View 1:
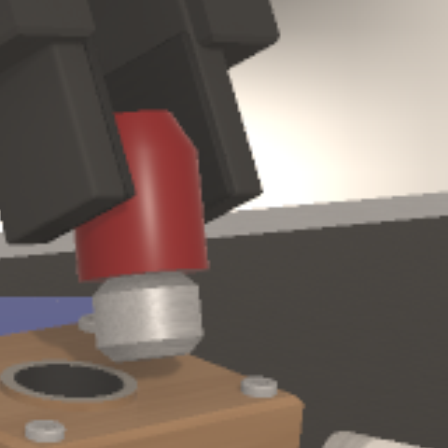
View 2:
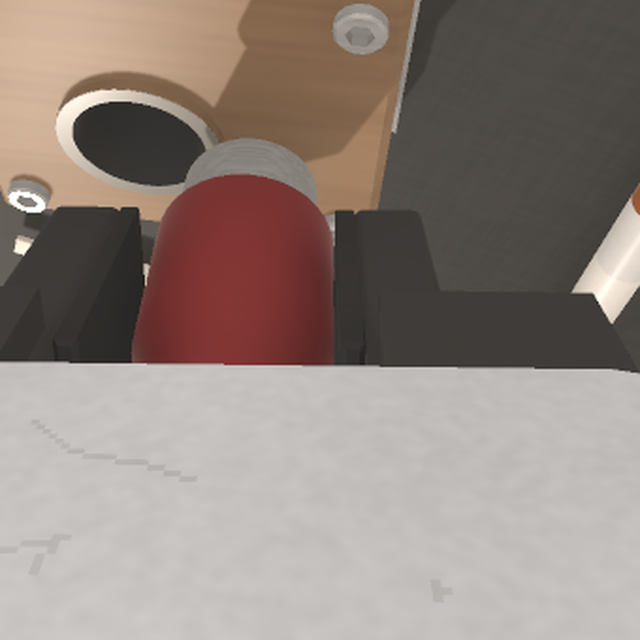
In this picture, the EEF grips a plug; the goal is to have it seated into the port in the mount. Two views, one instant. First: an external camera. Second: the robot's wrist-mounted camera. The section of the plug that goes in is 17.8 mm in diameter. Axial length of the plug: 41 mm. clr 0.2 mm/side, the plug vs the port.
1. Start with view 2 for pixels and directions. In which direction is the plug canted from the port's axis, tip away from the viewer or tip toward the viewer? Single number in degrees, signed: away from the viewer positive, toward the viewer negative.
+21
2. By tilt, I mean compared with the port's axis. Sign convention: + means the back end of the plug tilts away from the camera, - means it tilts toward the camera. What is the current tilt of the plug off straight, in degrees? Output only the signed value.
-21
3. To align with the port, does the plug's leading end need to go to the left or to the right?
left
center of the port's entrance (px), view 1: (69, 380)
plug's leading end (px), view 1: (151, 358)
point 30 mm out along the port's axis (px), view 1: (85, 205)
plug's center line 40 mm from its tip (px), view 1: (129, 123)
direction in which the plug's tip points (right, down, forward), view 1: [0.11, 0.99, -0.10]
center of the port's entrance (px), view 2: (139, 146)
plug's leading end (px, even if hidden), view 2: (252, 185)
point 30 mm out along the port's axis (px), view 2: (90, 346)
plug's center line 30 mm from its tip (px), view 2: (236, 336)
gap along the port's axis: 2 mm
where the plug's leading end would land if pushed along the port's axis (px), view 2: (254, 170)
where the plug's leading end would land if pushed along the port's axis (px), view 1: (150, 371)
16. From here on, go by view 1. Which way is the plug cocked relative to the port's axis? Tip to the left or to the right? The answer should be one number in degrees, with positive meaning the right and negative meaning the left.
+11
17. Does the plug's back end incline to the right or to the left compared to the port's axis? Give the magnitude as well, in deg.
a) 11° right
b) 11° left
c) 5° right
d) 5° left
b
